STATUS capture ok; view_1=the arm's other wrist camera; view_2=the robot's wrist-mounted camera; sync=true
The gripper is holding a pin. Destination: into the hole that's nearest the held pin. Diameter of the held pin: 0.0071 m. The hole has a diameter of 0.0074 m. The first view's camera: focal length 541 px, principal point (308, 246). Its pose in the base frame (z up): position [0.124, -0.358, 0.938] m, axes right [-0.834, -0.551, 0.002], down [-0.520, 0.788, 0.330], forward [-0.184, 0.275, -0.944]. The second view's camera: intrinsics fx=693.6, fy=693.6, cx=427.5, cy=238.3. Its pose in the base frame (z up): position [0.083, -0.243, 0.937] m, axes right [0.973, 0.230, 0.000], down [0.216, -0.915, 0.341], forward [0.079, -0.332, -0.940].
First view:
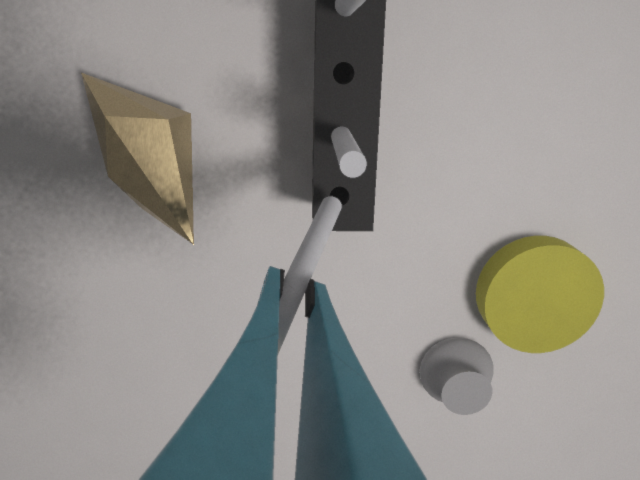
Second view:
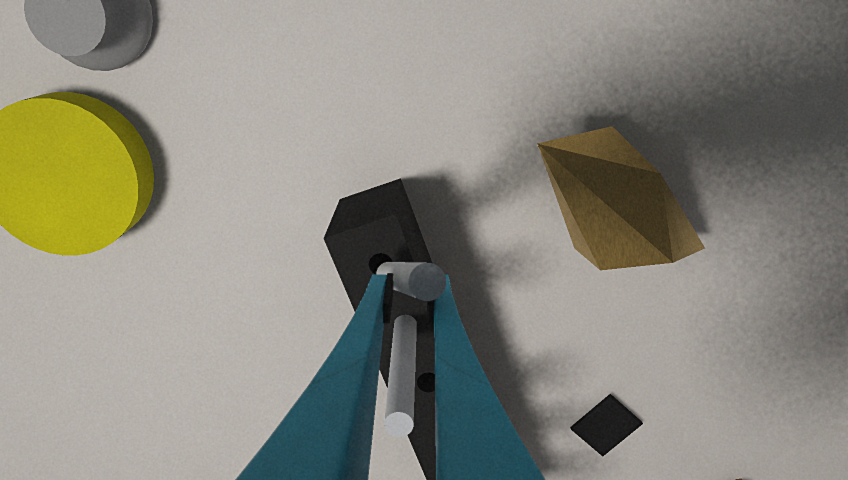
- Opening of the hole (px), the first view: (339, 196)
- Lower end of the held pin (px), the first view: (331, 205)
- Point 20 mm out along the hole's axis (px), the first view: (342, 210)
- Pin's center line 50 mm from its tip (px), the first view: (289, 297)
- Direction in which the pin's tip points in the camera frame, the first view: [0.27, -0.58, 0.77]
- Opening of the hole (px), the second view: (380, 264)
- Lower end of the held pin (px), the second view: (388, 274)
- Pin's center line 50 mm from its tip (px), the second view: (412, 278)
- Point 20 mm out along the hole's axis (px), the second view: (376, 291)
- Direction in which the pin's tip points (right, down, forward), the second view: [-0.16, 0.03, 0.99]
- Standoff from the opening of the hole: 11.2 mm
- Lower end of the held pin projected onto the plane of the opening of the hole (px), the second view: (390, 259)
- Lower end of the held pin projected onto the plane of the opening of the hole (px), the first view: (330, 197)
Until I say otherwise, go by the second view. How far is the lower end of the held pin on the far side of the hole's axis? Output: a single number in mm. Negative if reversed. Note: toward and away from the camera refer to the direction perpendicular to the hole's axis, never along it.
-2.0
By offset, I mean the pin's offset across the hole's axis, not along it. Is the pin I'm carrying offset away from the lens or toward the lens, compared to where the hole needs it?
It's offset toward the lens.
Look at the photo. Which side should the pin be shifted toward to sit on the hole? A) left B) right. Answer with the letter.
A
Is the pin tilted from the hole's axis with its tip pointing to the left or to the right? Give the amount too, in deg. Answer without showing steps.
Left, 6 degrees
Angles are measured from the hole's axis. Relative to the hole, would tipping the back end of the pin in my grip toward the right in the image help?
No
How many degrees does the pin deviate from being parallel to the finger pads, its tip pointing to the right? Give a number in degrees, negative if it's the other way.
-9
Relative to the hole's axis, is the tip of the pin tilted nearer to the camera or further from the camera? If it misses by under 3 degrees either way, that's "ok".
Further
